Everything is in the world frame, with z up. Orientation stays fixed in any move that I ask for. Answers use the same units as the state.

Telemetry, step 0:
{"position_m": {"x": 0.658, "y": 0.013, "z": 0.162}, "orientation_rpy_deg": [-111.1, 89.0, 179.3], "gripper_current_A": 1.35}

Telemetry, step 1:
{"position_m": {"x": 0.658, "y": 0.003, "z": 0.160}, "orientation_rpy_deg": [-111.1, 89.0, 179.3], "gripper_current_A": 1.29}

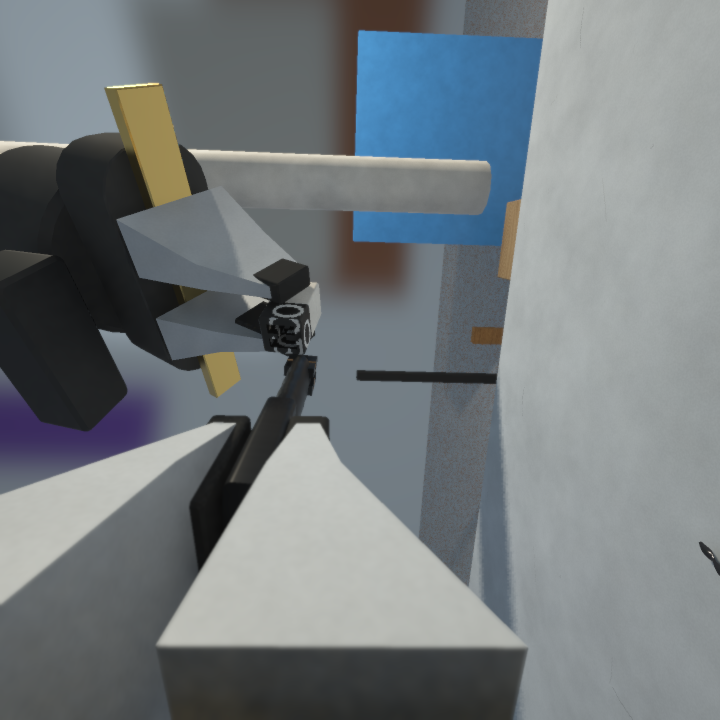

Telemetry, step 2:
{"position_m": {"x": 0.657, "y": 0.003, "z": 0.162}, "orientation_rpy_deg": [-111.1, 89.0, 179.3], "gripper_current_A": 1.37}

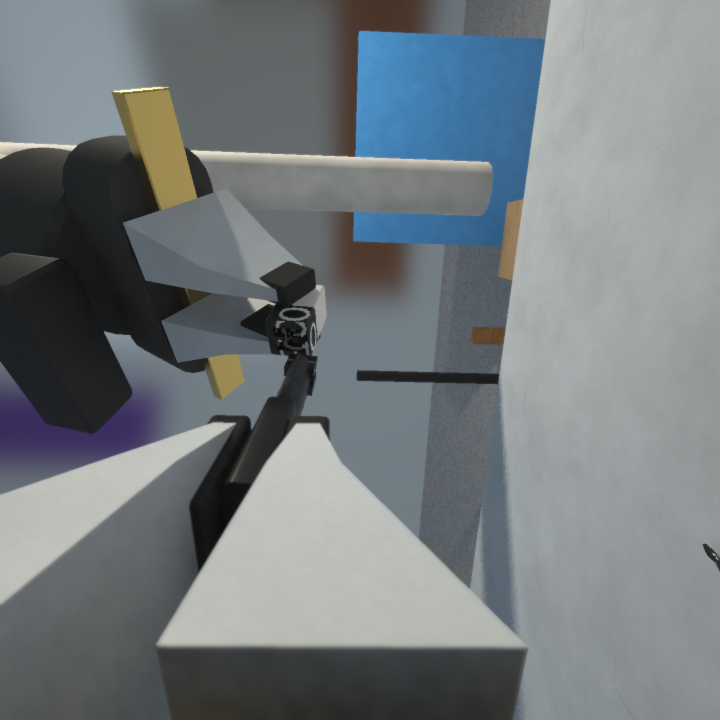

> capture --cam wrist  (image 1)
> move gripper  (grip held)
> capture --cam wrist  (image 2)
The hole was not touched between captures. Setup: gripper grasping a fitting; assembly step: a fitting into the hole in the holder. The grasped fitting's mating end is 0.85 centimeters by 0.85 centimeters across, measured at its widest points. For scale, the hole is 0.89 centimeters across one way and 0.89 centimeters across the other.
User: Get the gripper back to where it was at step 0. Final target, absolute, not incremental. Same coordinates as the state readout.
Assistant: {"x": 0.658, "y": 0.013, "z": 0.162}
